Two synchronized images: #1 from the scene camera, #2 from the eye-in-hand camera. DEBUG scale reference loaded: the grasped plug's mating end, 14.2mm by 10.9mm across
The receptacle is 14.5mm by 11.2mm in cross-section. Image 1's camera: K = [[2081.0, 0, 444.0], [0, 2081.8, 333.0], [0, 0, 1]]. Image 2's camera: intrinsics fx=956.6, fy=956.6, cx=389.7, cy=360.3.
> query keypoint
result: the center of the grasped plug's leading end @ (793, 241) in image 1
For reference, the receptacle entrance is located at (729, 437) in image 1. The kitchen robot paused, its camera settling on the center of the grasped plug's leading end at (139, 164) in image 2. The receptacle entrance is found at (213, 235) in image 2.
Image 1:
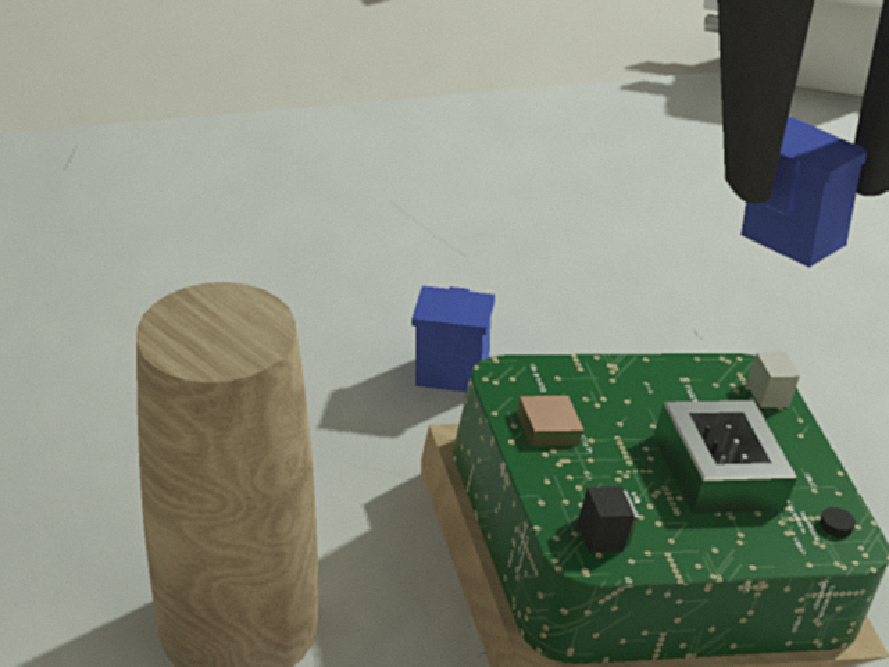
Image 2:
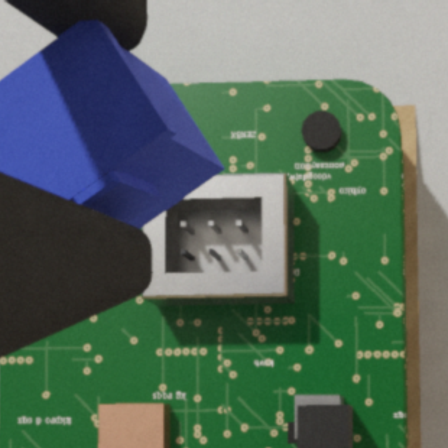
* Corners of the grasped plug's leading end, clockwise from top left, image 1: (740, 236), (777, 214), (846, 246), (809, 269)
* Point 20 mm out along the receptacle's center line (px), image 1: (759, 351)
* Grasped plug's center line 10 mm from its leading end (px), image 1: (802, 189)
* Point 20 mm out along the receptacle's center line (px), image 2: (178, 202)
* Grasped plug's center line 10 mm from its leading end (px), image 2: (97, 145)
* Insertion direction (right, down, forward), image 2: [0.04, 0.08, 1.00]
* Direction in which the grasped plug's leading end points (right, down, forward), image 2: [0.12, -0.03, 0.99]
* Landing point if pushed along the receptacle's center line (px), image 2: (231, 251)
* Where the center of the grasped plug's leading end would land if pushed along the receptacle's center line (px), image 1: (722, 447)

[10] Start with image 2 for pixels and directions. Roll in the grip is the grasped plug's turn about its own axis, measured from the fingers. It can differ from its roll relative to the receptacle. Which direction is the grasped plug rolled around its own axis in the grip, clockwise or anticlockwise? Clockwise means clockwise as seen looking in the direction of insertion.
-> Anticlockwise

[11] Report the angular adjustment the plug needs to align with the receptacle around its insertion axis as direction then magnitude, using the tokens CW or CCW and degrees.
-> CW 32

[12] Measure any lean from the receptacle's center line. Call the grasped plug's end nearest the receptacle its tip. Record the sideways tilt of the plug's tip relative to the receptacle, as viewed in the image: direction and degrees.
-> Right, 5°

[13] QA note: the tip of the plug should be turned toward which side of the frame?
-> Left

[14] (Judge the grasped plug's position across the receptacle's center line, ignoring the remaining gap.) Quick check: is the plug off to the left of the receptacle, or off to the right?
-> It's off to the right.

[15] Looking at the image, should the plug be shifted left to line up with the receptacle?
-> Yes

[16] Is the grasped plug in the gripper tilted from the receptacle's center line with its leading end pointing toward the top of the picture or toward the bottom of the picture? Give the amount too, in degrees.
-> 6 degrees up

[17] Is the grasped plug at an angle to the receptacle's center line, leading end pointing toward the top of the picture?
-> Yes

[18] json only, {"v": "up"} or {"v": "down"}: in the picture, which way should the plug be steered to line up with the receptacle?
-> {"v": "up"}

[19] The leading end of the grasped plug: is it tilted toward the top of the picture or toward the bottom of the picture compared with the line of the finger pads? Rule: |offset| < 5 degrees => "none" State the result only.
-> none
